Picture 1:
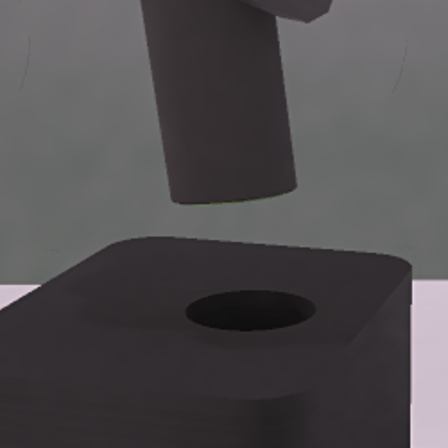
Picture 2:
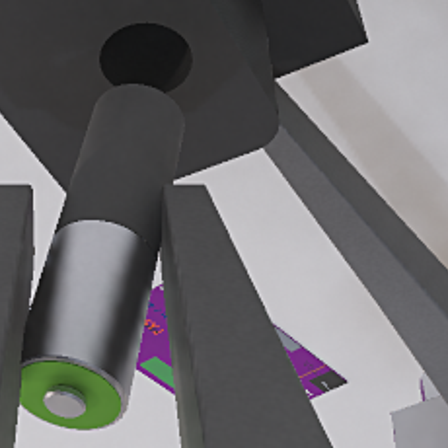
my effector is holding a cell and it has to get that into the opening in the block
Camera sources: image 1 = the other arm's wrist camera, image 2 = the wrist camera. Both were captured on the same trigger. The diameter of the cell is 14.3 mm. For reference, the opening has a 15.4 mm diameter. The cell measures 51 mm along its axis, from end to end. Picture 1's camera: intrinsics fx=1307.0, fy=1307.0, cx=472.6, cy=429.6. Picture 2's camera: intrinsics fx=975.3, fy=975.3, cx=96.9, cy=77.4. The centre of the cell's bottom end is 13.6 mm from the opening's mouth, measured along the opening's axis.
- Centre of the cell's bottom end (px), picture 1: (235, 196)
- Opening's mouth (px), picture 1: (251, 309)
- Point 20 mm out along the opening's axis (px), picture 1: (243, 139)
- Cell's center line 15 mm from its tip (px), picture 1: (216, 60)
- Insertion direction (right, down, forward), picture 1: [-0.03, 0.92, 0.40]
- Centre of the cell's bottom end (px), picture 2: (139, 118)
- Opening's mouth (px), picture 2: (145, 60)
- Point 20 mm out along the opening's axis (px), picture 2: (144, 142)
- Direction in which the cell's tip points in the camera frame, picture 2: [0.20, -0.61, 0.77]
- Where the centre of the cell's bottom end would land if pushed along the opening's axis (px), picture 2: (140, 64)
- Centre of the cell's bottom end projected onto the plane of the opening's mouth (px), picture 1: (240, 309)

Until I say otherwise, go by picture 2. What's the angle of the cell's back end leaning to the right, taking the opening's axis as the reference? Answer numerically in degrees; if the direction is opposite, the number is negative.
-8.8

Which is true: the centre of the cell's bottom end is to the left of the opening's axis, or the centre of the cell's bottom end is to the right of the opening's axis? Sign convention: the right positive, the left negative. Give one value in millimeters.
-0.9

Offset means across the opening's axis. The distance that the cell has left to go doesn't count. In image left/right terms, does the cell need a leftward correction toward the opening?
No

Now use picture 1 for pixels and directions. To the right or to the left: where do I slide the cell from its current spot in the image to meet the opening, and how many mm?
To the right, 1.3 mm

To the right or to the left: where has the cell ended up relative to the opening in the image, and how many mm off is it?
To the left, 1.3 mm
